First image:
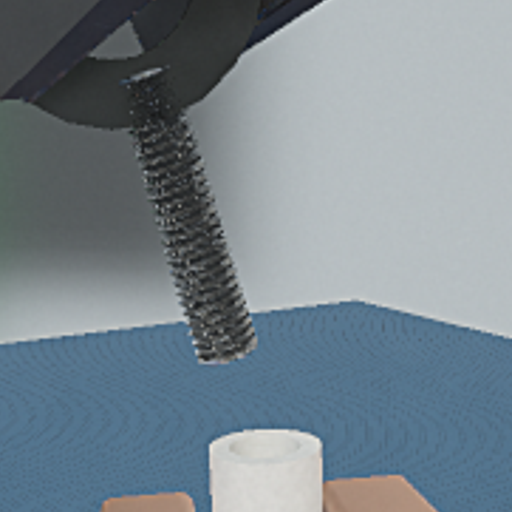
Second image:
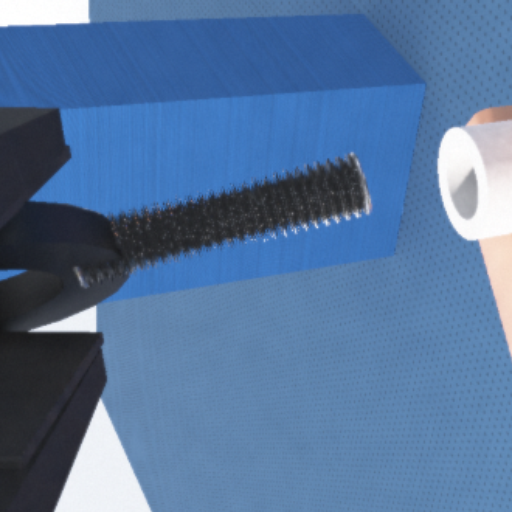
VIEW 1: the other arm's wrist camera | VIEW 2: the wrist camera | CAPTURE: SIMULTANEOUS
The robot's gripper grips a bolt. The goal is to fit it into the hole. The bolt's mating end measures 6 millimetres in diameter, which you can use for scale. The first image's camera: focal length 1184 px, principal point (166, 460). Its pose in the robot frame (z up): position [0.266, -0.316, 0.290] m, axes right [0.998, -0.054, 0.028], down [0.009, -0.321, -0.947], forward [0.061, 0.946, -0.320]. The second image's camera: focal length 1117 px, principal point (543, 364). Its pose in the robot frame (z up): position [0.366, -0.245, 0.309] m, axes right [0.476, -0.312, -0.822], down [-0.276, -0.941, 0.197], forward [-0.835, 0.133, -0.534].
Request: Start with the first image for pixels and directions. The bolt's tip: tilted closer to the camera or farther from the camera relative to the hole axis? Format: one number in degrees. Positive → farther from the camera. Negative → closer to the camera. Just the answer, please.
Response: +2

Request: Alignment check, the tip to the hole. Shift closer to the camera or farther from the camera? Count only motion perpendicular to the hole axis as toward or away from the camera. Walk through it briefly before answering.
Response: The first image: tip at (228, 353), hole at (264, 446)
The second image: tip at (362, 183), hole at (462, 184)
Let g be the gap along the axis, d the offset away from the first image's camera, and s the offset to the right in the first image
s ≈ -2.9 mm
In the first image it looks 8.5 mm out along the axis: 0.95 g + 0.31 d = 8.5
In the second image it looks -1.5 mm across the axis (down is positive): -0.97 d - 0.24 s = -1.5
Solving: g = 8.2 mm, d = 2.3 mm
Answer: Closer

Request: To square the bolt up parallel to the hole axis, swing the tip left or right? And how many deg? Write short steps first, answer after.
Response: Tip at (228, 353)
20 mm back along its center line: (162, 138)
If it were straight, that would be at (217, 127)
The difference has a component of 54.8 px left
At about 11.59 px/mm, that's 54.8 / 11.59 = 4.7 mm
Its tail end leans asin(4.7 / 20) = 14° that way, so its tip points right
Answer: Left, 14 degrees
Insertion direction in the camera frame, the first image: [0.06, 0.95, 0.32]
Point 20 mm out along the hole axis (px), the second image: (248, 218)
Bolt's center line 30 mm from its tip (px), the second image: (20, 268)
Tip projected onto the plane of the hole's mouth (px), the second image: (444, 170)
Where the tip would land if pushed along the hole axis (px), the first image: (232, 440)

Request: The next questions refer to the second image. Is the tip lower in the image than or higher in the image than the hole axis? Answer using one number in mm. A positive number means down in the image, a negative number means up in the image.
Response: -1.5

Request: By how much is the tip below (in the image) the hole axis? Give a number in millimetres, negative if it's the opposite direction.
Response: -1.5
